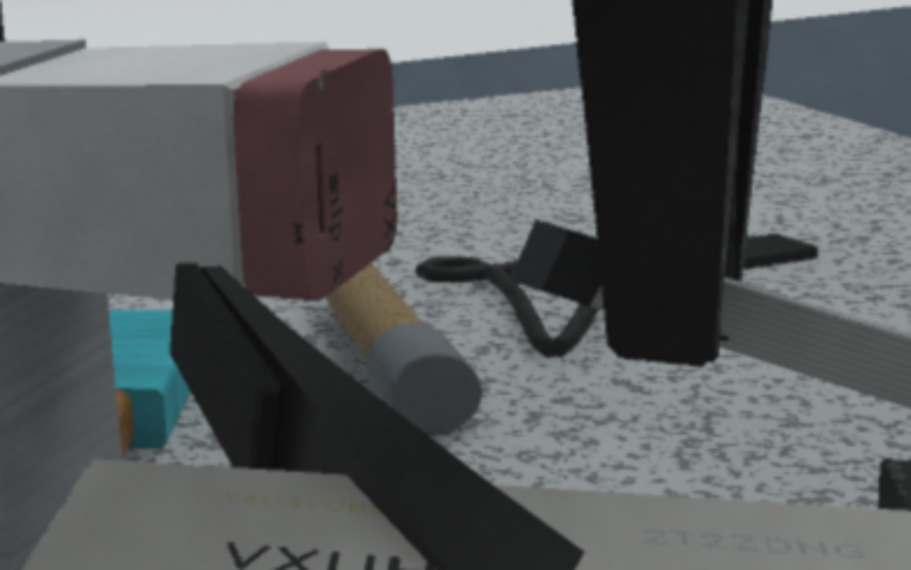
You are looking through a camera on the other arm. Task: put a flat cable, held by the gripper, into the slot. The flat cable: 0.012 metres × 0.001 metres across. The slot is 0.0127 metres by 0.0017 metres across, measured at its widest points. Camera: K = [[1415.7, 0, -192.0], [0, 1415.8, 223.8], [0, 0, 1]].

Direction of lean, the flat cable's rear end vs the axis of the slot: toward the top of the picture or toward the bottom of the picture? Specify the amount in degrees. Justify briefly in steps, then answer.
Tip at [521, 250]
30 mm back along its center line: [783, 332]
If it were straight, that would be at [802, 269]
The difference has a component of 67.1 px toward the bottom of the picture
At about 8.45 px/mm, that's 67.1 / 8.45 = 7.9 mm
Its rear end leans asin(7.9 / 30) = 15° that way, so its tip points toward the top of the picture
Final answer: down, 15°

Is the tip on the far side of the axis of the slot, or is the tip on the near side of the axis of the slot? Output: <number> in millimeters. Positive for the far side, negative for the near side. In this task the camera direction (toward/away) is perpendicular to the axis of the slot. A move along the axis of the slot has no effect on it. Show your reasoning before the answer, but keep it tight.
Tip at [521, 250], slot at [321, 190]
Gap along the axis ≈ 26.1 mm
Pushed straight in, it lands at [322, 237]
Its miss has a component of 4.8 px to the far side
Scale that way ≈ 2.81 px/mm
Offset = 4.8 / 2.81 = 1.7 mm
Final answer: 1.7

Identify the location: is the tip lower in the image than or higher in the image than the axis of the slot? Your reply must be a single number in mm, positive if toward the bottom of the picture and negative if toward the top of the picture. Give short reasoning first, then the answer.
Tip at [521, 250], slot at [321, 190]
Gap along the axis ≈ 26.1 mm
Pushed straight in, it lands at [322, 237]
Its miss has a component of 46.9 px toward the bottom of the picture
Scale that way ≈ 7.08 px/mm
Offset = 46.9 / 7.08 = 6.6 mm
Final answer: 6.6

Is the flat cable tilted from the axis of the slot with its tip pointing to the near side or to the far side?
near side

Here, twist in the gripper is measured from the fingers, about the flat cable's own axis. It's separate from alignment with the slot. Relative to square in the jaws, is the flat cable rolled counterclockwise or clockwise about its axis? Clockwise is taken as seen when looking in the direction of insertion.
counterclockwise

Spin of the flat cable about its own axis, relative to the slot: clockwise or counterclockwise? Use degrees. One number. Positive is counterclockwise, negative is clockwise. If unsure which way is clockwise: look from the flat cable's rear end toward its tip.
30

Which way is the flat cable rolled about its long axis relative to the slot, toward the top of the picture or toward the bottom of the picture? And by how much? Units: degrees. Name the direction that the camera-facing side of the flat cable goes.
down, 30°
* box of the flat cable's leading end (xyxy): [508, 218, 535, 281]
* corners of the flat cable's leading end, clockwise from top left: [535, 218], [533, 224], [508, 281], [510, 275]
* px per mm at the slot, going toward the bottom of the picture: 7.1
